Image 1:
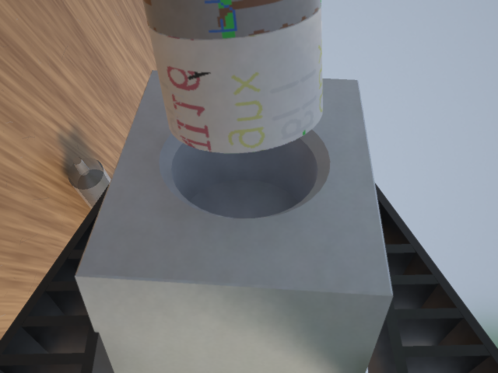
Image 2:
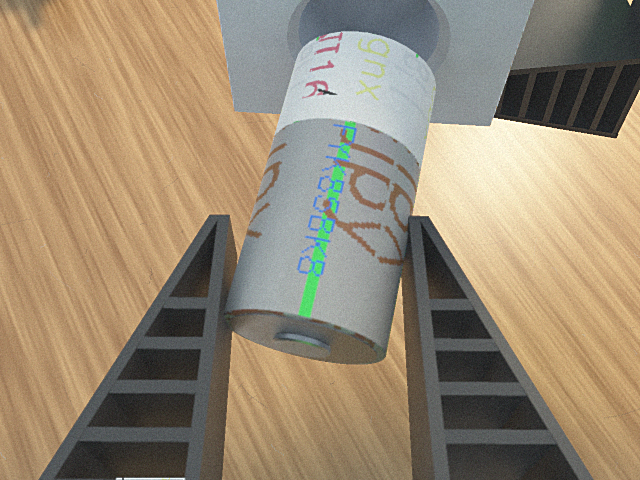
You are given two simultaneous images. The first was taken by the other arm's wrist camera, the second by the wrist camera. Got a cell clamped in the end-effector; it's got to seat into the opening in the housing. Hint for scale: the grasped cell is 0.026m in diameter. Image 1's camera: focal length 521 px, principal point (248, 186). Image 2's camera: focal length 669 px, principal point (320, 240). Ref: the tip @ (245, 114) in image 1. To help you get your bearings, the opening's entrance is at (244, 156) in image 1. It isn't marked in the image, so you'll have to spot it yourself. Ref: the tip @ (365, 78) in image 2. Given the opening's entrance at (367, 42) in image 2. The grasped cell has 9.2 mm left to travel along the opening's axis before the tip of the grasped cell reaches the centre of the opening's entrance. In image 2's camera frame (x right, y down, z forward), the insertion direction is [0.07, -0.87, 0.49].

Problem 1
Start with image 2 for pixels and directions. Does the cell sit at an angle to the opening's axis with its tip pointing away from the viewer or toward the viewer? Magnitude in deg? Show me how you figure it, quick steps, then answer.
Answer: If it were straight, the cell would be seen about 47° from end-on
It's seen about 54° from end-on
Its tail end leans 54 - 47 = 7° away from the viewer, so its tip points toward the viewer
Answer: toward, 7°
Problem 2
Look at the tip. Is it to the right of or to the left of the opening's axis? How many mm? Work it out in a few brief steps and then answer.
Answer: Tip at (365, 78), opening at (367, 42)
Gap along the axis ≈ 9.2 mm
Pushed straight in, it lands at (366, 42)
Its miss has a component of 0.9 px to the left
Scale that way ≈ 5.29 px/mm
Offset = 0.9 / 5.29 = 0.2 mm
Answer: left, 0.2 mm
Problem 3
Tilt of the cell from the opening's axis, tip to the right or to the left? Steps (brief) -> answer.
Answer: Tip at (365, 78)
50 mm back along its center line: (302, 341)
If it were straight, that would be at (351, 335)
The difference has a component of 49.5 px to the left
At about 6.64 px/mm, that's 49.5 / 6.64 = 7.5 mm
Its tail end leans asin(7.5 / 50) = 9° that way, so its tip points to the right
Answer: right
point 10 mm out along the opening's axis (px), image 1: (245, 111)
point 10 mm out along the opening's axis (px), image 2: (365, 82)
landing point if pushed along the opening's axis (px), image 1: (244, 156)
